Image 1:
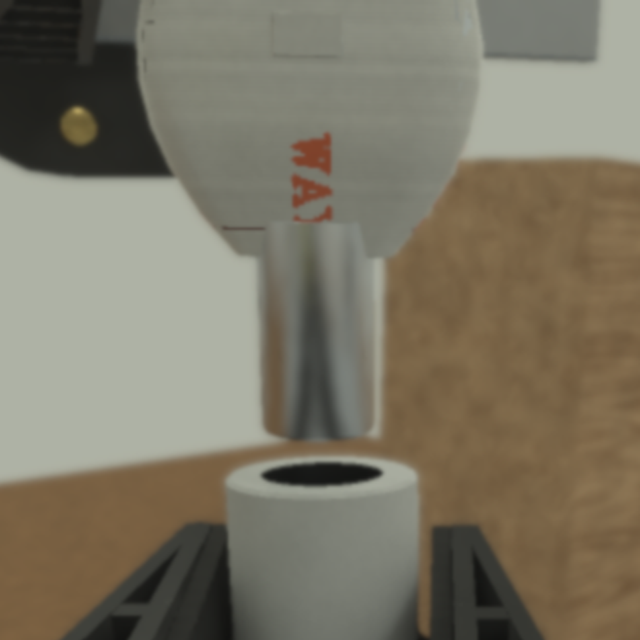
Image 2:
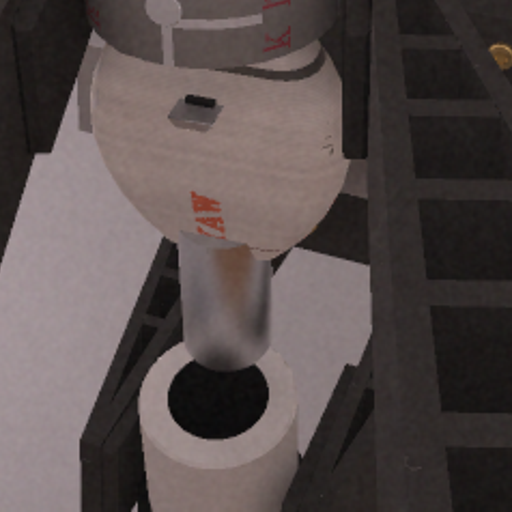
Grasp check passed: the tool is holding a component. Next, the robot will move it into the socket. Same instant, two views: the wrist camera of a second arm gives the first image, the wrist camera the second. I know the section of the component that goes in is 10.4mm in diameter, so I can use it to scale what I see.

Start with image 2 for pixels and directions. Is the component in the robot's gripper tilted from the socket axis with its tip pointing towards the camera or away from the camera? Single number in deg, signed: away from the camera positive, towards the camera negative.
-4
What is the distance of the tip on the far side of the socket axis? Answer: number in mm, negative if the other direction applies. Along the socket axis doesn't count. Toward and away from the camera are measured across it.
3.8
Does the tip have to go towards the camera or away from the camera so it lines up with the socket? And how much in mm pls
Towards, 3.8 mm
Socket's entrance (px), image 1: (322, 473)
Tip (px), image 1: (318, 428)
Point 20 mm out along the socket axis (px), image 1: (315, 260)
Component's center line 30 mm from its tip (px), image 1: (312, 76)
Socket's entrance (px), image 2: (218, 394)
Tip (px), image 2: (228, 338)
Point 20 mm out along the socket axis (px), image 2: (211, 274)
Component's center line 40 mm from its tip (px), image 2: (217, 51)
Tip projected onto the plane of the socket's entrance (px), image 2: (229, 366)
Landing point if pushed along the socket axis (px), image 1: (320, 482)
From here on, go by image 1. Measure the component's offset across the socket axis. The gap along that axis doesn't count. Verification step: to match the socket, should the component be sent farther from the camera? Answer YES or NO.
YES
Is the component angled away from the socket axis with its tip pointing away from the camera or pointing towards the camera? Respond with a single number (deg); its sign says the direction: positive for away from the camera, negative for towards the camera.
4
